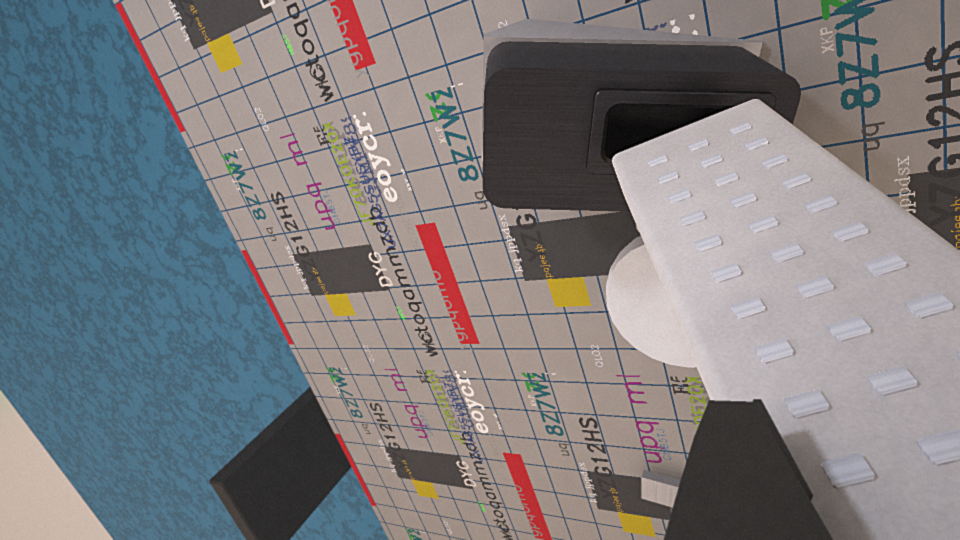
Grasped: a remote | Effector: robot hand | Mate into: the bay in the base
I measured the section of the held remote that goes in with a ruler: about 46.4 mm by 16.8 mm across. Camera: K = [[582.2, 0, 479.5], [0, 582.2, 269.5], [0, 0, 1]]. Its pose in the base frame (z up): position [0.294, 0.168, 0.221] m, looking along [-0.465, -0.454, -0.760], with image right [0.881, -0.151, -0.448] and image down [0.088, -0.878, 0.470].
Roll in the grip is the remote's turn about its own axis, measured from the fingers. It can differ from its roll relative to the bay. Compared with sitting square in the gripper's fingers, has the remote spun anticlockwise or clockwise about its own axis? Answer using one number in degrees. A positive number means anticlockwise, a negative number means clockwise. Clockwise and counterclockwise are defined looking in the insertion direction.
25
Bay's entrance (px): (678, 136)
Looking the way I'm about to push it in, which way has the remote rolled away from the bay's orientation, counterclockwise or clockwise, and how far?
Counterclockwise, 25°.
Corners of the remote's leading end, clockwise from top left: (609, 155), (760, 95), (770, 145), (625, 200)
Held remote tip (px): (689, 150)
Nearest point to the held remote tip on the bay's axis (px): (692, 154)
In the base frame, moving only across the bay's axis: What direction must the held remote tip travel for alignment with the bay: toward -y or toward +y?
-y
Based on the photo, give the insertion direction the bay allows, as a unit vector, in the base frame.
[-0.41, 0.08, -0.91]
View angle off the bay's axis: 25°
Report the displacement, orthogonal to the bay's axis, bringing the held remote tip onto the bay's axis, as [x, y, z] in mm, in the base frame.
[0.8, -1.3, -0.5]
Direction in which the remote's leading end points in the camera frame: [0.03, -0.53, 0.85]
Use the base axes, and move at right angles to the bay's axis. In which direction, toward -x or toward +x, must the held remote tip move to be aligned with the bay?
+x
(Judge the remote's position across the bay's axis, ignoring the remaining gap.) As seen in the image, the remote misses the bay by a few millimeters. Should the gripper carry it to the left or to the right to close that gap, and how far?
To the right, 1.1 mm
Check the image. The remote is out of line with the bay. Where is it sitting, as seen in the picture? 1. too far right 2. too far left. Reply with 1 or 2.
2
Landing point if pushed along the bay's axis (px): (675, 132)
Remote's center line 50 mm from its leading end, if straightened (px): (746, 224)
